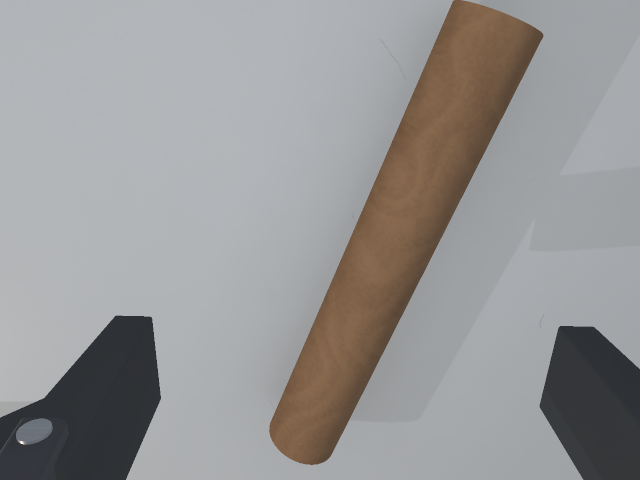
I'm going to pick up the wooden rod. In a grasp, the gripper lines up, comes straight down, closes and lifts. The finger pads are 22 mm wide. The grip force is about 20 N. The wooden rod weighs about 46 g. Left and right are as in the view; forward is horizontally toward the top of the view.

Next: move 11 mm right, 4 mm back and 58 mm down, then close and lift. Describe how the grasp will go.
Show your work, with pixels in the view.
Open fingertips: (244, 264) and (506, 271)
Their height above the table: 7 mm
Way in: clear.
The fingers overlap it by 19 mm from their tips.
Width at the pads: 33 mm
Once gripped, the pads press on it head-on.
Weight: about 46 g
Center of mass: (383, 262), 5 mm horizontally from the middle of where it's gripped
The pads can hold that.
Answer: It's held firmly, and lifts cleanly.
